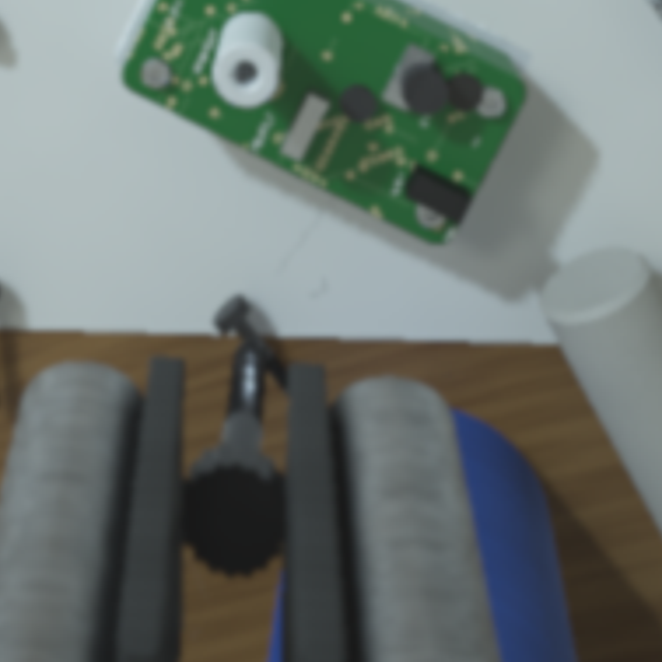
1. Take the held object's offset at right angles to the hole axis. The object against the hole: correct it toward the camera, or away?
away
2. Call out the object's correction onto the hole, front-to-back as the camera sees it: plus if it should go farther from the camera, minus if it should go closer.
+2 mm
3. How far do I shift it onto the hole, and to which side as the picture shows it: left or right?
4 mm to the left
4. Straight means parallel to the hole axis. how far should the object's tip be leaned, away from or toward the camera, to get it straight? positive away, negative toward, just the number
-9°
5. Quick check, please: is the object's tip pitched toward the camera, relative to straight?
No
